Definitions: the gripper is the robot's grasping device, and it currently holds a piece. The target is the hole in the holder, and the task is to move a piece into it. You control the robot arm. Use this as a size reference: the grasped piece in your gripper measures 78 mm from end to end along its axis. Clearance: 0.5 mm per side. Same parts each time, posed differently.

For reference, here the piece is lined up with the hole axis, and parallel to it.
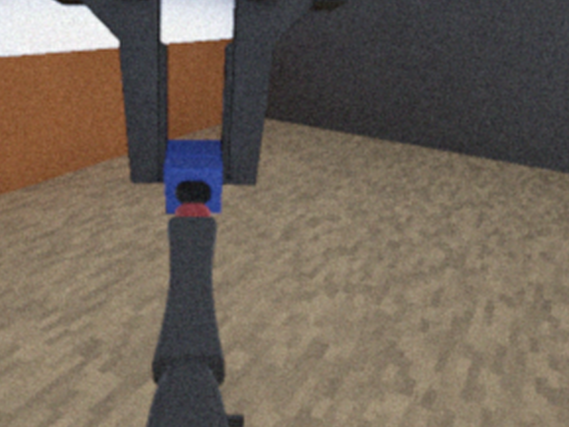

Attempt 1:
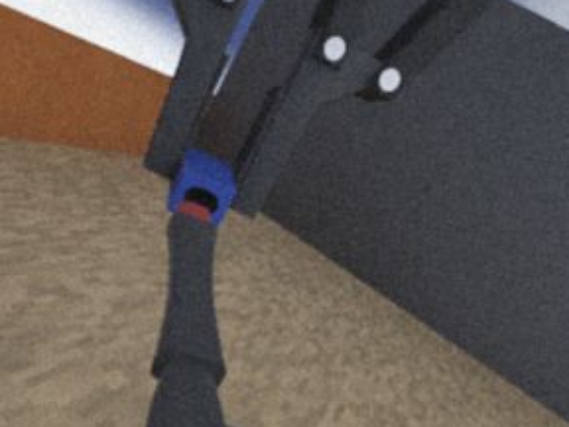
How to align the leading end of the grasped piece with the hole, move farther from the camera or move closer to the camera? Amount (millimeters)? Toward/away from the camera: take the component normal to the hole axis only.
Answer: Farther, 1.6 mm
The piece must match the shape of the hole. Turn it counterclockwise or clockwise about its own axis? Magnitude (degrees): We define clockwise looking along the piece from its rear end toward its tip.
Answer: Clockwise, 3°
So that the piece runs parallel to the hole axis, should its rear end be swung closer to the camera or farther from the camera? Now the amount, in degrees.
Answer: Closer, 4°

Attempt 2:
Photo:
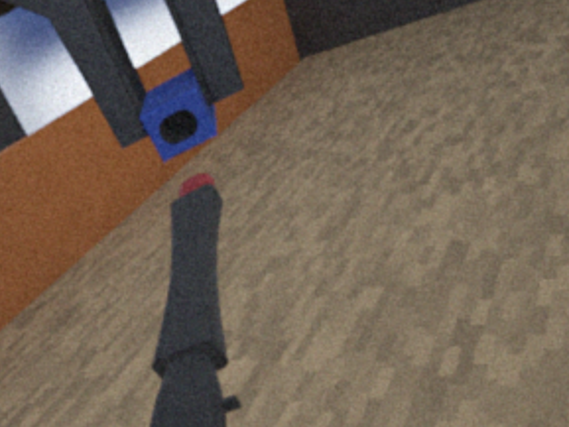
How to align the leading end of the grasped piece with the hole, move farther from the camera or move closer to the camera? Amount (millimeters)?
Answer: Closer, 8.2 mm
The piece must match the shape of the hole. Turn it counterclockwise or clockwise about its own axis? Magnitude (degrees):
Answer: Clockwise, 3°
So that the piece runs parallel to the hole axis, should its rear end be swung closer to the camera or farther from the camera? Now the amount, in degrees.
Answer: Closer, 4°
